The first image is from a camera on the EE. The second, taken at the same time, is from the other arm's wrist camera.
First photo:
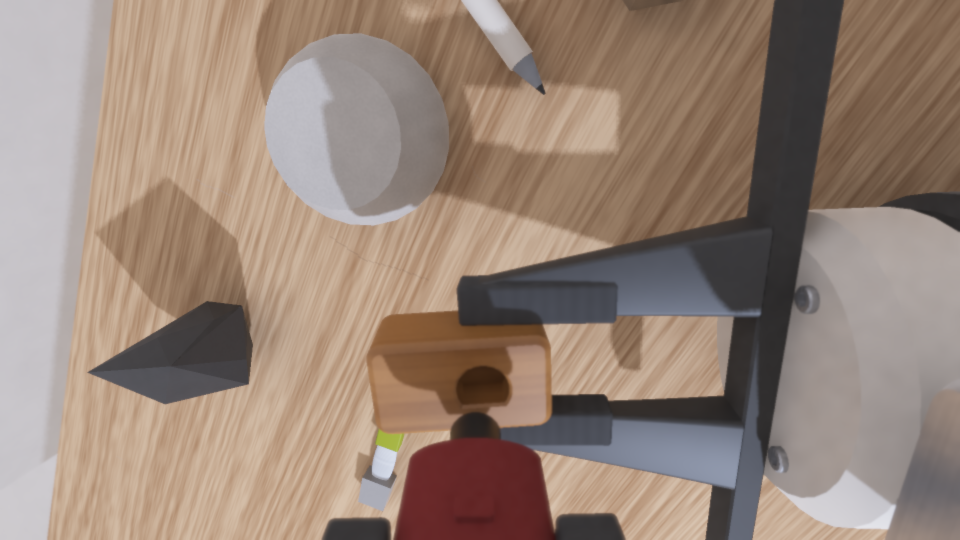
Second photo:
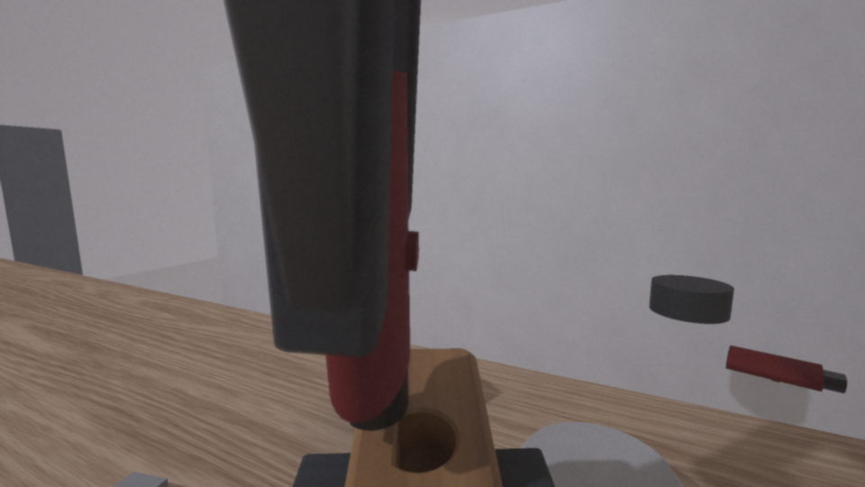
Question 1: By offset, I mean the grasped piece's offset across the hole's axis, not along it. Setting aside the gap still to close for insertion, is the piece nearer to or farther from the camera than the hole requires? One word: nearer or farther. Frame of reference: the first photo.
farther
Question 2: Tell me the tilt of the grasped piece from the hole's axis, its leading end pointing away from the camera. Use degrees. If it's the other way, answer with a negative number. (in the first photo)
0.4
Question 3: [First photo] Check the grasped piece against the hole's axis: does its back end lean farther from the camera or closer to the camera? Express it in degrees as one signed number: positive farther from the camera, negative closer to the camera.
-0.4
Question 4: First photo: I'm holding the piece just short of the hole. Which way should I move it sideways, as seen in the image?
Right.
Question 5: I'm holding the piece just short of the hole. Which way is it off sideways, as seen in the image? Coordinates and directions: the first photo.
Left.
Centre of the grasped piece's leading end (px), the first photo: [475, 432]
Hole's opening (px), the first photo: [483, 391]
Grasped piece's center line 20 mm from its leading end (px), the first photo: [474, 517]
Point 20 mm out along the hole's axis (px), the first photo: [486, 463]
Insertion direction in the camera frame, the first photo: [-0.03, -0.31, 0.95]
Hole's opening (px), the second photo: [419, 437]
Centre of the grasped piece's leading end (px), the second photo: [375, 405]
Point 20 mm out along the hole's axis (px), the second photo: [417, 316]
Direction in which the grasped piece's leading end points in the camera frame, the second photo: [-0.01, 0.93, 0.36]
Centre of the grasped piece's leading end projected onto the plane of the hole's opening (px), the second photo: [376, 427]
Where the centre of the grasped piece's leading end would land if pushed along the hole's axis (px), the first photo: [475, 419]
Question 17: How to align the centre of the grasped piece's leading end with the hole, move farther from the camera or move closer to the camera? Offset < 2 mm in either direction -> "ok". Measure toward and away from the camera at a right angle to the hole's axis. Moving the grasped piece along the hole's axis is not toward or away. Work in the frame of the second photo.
Closer
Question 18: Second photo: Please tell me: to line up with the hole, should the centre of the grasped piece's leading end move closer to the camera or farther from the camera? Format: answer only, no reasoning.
Closer
